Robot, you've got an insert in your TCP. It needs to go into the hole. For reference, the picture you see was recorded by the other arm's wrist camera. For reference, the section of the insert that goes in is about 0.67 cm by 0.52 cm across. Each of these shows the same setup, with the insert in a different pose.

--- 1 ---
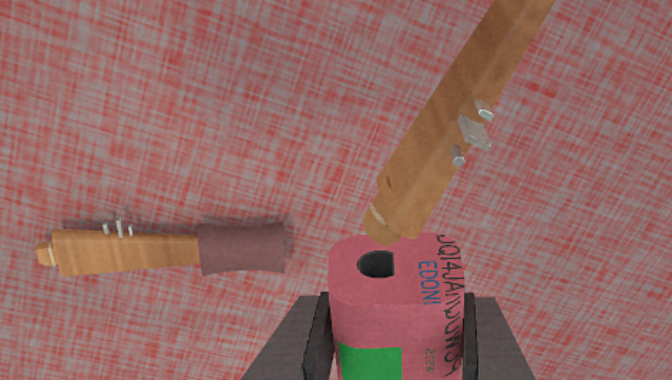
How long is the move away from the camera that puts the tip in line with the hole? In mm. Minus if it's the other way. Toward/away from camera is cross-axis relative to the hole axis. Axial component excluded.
10
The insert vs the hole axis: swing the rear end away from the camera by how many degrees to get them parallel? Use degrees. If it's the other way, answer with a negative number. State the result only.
-2
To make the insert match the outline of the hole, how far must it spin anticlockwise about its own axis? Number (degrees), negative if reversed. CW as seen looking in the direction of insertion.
-4

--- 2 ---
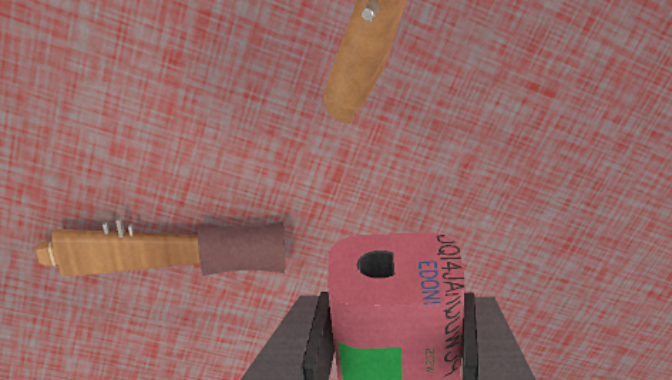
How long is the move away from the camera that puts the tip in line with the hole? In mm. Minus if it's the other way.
1
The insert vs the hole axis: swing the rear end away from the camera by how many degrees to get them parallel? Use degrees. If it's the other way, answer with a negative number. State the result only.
9
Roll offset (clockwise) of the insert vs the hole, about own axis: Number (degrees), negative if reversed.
17

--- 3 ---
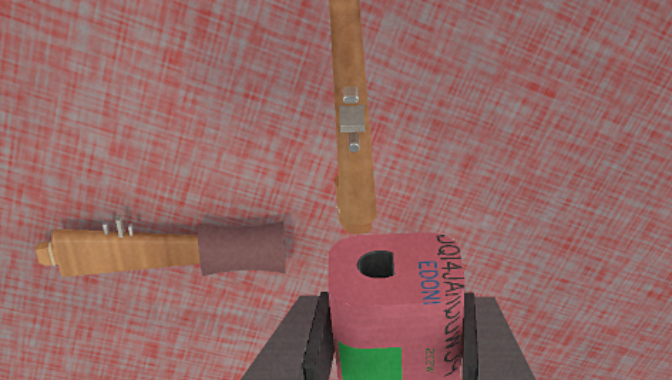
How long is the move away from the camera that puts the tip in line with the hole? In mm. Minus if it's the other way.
0
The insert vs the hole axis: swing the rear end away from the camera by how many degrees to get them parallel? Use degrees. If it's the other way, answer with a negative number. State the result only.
1
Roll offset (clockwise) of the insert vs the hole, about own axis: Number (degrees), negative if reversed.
-1

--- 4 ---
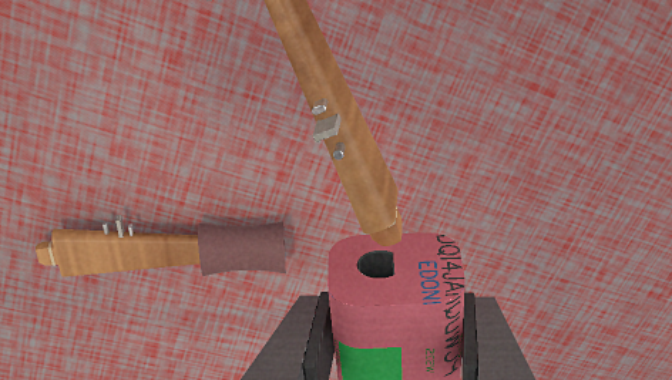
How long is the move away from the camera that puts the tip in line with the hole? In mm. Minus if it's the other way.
0
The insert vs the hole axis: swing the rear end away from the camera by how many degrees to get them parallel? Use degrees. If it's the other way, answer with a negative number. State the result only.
-8
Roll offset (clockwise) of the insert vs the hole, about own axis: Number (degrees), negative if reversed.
4

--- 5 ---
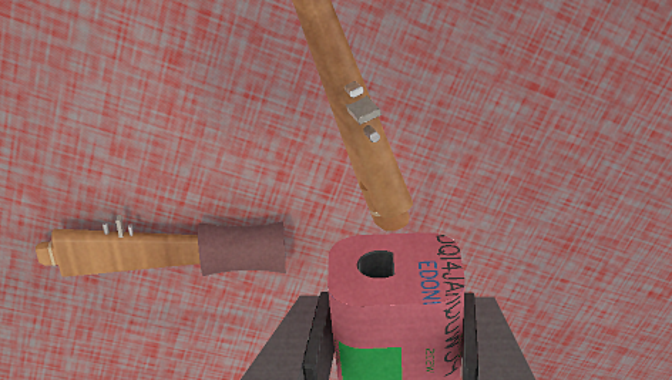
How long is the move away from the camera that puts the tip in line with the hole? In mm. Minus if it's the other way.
-2
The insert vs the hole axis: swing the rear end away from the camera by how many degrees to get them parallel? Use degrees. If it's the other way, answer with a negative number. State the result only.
-2
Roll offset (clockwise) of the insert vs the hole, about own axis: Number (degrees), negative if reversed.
-18

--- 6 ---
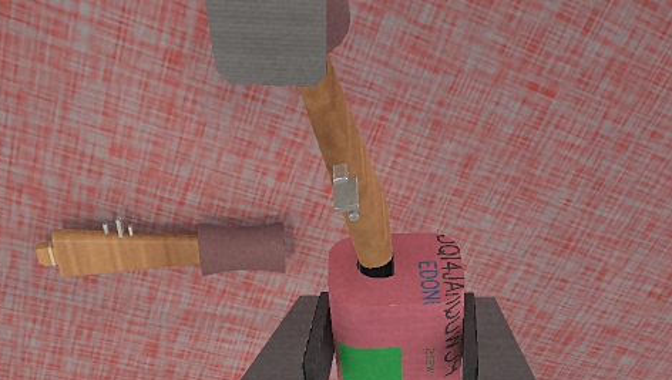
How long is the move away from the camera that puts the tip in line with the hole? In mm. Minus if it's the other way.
-1
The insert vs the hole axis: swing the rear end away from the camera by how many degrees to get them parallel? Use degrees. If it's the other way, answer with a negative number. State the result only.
14
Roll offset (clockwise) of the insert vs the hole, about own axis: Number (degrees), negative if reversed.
0

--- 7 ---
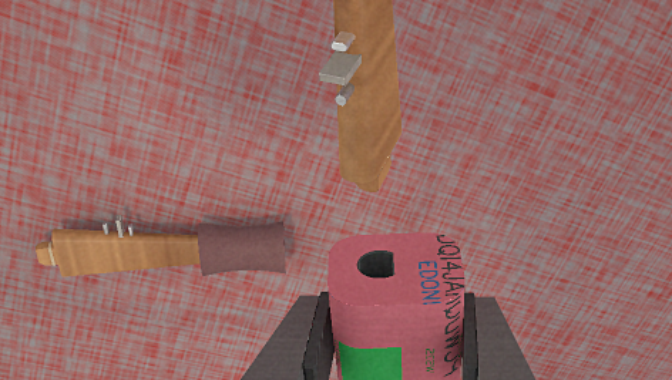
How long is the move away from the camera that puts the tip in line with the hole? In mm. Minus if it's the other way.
3
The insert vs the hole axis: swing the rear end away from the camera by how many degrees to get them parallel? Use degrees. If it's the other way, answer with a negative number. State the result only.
7
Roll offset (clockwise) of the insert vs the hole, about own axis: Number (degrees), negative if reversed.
22
